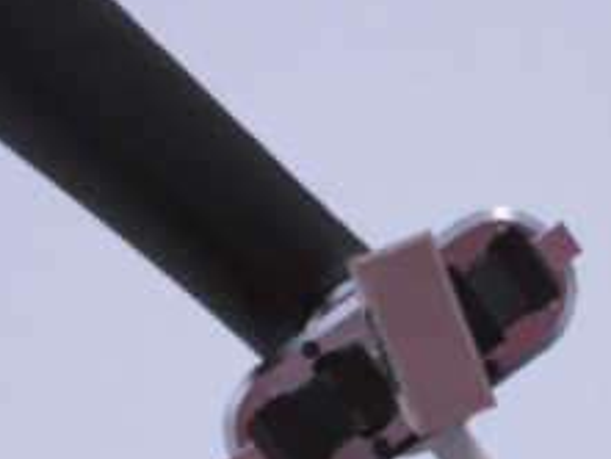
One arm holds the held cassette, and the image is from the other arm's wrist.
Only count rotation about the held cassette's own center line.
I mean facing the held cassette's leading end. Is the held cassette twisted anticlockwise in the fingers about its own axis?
No
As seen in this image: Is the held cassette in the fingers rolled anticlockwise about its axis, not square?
No
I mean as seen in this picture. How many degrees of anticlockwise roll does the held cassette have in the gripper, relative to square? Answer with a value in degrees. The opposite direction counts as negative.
-14
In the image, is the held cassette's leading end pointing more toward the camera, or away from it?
Toward
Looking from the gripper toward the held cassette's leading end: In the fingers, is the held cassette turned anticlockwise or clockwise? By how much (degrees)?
14° anticlockwise
